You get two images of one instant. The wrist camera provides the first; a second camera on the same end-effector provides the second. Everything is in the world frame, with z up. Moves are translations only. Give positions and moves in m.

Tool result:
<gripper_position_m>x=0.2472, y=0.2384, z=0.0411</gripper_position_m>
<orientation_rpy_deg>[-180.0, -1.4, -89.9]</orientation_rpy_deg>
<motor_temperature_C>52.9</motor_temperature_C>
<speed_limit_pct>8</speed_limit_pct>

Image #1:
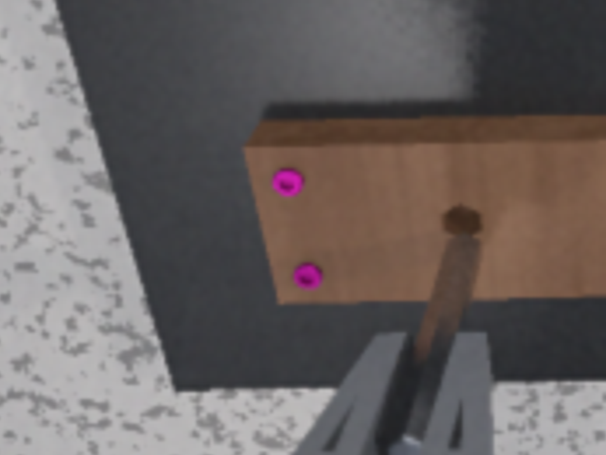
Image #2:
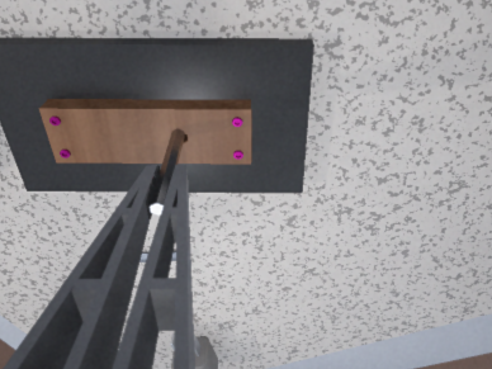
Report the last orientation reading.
[-180.0, -1.4, -89.9]
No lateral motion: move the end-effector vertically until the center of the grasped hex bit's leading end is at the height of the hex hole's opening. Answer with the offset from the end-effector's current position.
x=0.0000, y=0.0000, z=-0.0014
